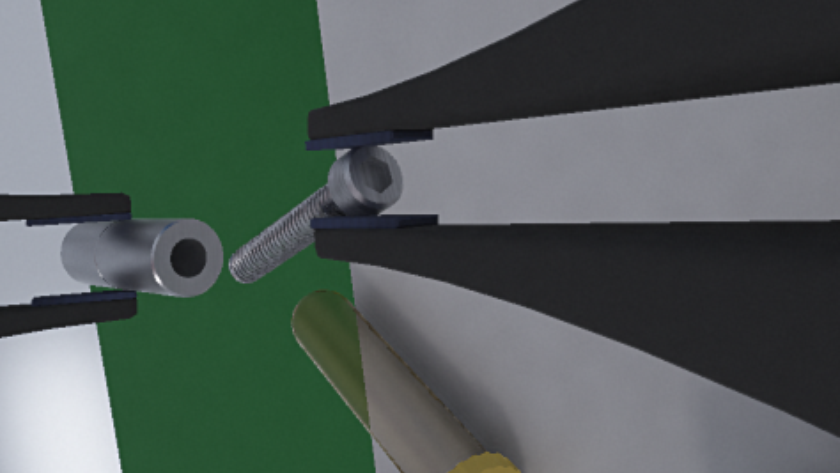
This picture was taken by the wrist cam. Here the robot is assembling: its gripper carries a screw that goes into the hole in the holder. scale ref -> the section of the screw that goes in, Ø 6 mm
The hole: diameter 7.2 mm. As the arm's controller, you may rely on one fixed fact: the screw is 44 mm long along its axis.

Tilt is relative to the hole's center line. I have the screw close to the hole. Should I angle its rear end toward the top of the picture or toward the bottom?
Bottom

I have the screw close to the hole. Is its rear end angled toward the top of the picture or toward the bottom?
Top

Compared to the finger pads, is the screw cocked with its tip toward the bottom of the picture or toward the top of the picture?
down

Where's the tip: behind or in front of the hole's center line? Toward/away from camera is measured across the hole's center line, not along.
behind

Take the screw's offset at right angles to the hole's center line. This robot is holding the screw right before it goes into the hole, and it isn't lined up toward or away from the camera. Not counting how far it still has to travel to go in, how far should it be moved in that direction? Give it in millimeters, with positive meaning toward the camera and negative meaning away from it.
+0.9 mm

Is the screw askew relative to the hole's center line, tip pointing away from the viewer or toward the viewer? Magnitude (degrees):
away, 5.0°

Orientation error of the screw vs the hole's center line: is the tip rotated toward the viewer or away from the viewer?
away

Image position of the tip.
(244, 267)

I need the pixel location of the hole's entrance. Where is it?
(188, 257)

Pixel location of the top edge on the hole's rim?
(190, 238)

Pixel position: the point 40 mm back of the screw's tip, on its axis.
(362, 183)

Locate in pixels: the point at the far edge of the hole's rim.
(206, 259)

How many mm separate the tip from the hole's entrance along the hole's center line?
19.7 mm

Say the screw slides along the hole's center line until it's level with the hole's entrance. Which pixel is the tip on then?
(192, 263)
